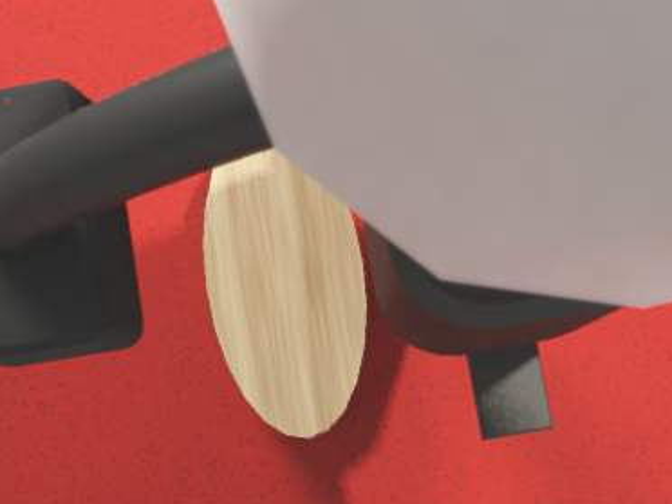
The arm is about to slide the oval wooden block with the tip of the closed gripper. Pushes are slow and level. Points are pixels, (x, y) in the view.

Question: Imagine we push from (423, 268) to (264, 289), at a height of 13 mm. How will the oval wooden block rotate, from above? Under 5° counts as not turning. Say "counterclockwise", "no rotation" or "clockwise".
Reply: no rotation
